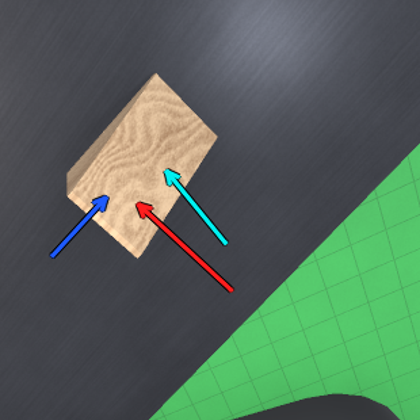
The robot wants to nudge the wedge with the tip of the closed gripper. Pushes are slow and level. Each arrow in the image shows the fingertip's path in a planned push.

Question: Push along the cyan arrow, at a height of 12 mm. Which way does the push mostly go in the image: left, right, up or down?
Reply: up

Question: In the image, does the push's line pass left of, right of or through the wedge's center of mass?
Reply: Right of it

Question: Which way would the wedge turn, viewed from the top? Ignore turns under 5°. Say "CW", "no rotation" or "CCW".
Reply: CCW
